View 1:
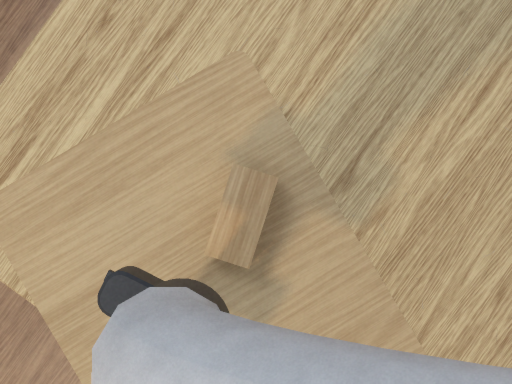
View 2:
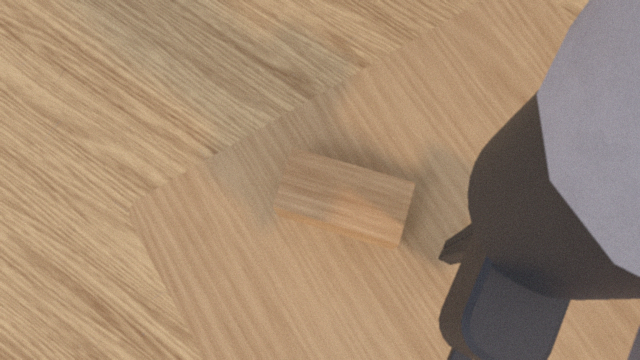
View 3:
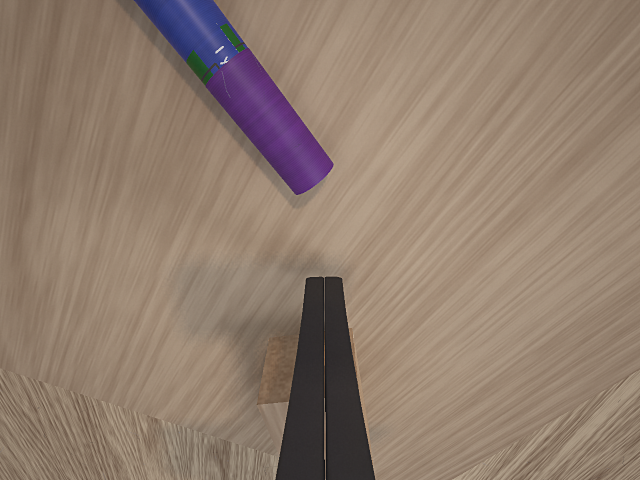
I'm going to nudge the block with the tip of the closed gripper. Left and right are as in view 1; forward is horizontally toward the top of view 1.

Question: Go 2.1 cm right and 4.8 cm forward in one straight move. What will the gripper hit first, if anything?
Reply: The block
